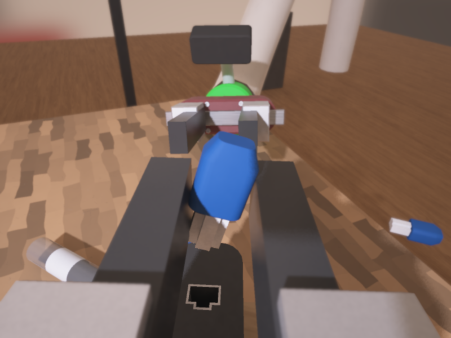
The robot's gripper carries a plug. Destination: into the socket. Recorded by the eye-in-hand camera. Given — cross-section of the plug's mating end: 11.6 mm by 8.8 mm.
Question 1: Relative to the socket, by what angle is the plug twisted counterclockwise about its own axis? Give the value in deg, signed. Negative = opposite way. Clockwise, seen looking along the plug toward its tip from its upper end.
1

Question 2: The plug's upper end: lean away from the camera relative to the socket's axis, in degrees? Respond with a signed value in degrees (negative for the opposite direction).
7

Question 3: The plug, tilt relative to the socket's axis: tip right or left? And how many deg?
16° left

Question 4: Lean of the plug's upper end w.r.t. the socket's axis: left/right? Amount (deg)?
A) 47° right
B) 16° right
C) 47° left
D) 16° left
B

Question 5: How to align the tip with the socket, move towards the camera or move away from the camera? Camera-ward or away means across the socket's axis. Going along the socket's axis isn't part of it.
Towards

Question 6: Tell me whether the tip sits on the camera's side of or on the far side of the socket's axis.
Far side

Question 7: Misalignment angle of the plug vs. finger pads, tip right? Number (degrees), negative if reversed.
-15
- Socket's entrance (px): [203, 294]
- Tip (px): [203, 239]
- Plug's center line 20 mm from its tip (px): [218, 193]
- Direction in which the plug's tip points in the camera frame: [-0.29, 0.86, 0.42]
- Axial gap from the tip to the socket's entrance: 31 mm
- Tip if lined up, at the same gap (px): [202, 243]
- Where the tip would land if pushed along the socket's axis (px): [204, 289]
